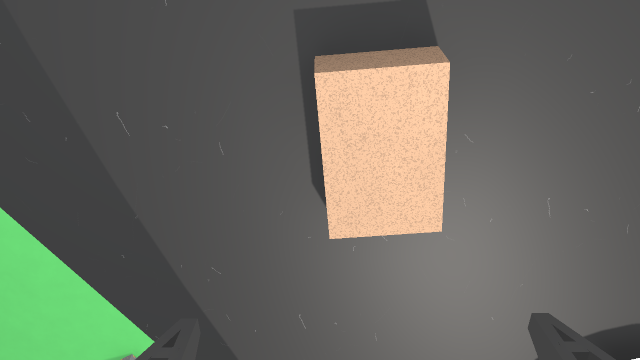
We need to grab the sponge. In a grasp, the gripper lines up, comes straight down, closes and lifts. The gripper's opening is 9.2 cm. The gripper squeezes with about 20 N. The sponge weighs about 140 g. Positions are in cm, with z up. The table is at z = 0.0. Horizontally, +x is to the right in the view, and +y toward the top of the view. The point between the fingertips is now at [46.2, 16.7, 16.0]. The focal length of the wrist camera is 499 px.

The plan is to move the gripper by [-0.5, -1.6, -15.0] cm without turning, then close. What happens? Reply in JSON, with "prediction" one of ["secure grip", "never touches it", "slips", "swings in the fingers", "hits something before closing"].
{"prediction": "hits something before closing"}
